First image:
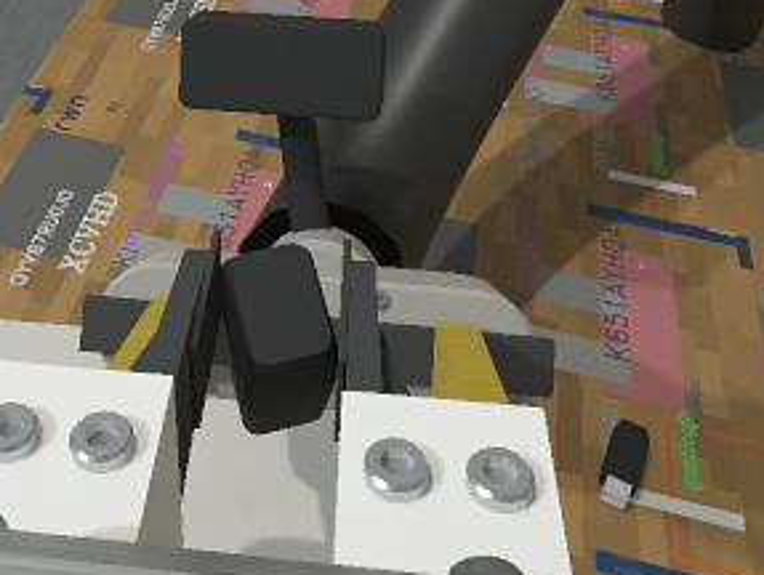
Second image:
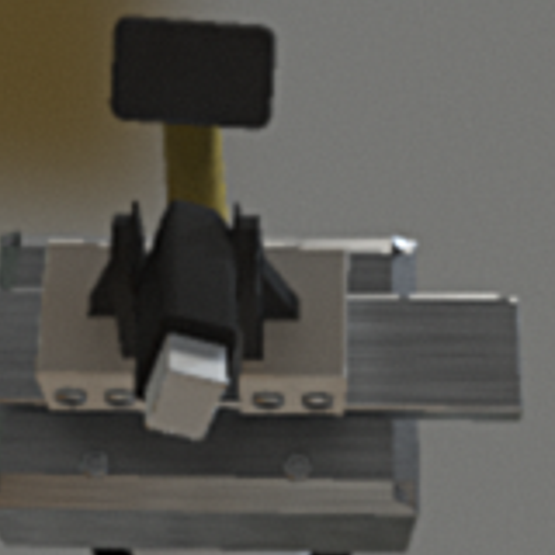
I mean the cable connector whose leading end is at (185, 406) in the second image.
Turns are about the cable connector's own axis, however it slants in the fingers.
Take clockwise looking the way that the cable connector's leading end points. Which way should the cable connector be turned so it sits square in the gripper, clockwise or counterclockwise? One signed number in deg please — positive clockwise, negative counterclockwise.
+19
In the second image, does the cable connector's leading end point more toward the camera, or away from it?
Toward
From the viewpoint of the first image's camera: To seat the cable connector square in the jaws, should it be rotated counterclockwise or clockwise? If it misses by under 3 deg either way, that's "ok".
Clockwise
